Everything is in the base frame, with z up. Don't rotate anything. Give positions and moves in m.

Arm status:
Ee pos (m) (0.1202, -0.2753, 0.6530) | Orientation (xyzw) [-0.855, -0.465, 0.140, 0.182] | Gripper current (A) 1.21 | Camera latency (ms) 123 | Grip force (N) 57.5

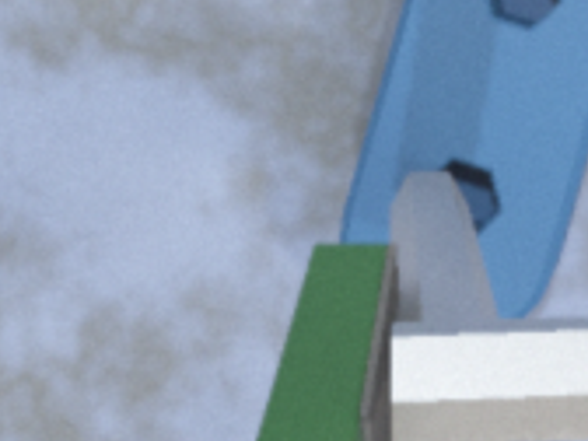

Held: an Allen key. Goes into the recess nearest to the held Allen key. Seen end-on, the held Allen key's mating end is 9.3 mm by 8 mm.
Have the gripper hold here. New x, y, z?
(0.1202, -0.2753, 0.6530)
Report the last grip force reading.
57.5 N
